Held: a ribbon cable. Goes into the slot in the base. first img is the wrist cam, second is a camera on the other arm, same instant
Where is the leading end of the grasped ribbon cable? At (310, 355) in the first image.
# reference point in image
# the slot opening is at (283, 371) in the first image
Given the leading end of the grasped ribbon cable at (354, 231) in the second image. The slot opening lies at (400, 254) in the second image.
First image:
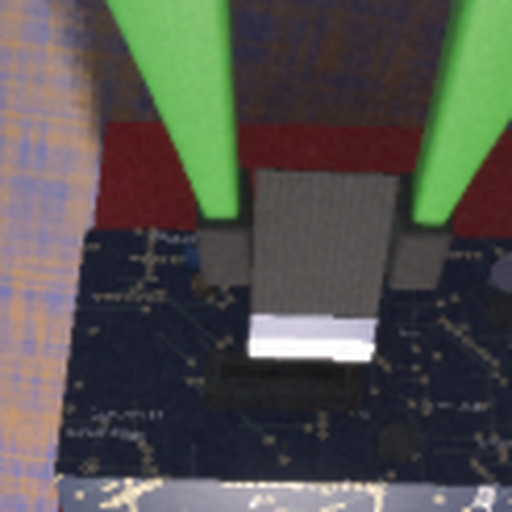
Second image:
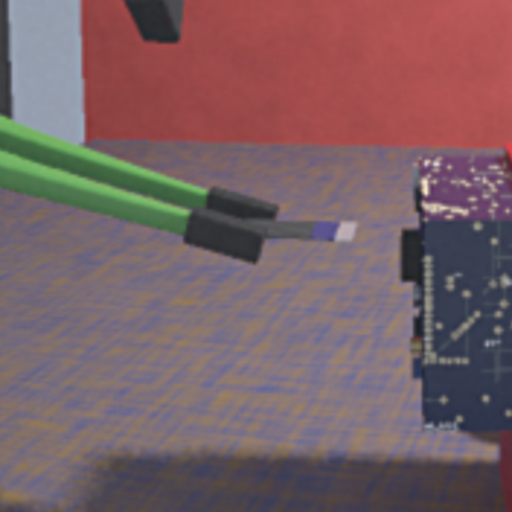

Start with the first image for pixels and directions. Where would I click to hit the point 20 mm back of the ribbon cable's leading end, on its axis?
(318, 272)
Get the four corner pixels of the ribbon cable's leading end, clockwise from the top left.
(251, 351), (368, 355), (369, 358), (250, 354)
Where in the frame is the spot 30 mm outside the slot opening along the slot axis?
(287, 246)
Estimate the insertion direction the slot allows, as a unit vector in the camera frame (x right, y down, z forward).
[-0.01, 0.59, 0.81]
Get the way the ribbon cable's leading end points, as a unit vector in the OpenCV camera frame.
[-0.03, 0.57, 0.82]
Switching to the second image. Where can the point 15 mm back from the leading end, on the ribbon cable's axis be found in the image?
(293, 229)
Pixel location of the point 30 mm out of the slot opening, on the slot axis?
(278, 254)
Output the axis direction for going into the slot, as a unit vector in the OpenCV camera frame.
[1.00, -0.01, -0.05]
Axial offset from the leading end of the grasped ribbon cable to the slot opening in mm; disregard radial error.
11.4 mm
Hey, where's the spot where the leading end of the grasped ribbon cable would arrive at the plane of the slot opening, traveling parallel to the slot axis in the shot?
(400, 231)
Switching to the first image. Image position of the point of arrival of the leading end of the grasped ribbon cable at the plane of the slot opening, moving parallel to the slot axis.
(307, 398)
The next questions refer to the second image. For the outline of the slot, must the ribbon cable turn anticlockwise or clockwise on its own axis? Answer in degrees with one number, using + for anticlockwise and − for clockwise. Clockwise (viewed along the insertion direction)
0
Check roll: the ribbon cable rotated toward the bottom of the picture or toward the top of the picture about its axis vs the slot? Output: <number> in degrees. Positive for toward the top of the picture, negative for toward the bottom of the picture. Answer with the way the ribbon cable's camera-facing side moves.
0
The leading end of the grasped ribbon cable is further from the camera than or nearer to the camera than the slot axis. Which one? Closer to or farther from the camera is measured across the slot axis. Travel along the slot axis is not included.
Further
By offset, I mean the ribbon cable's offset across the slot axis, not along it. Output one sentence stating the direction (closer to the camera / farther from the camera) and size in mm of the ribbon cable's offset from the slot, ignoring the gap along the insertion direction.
The ribbon cable is 2.4 mm farther from the camera.
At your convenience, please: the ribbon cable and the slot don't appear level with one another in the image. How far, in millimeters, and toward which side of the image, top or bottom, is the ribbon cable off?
Toward the top, 5.6 mm
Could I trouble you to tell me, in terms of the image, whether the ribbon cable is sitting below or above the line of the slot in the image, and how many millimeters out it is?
Above, 5.6 mm
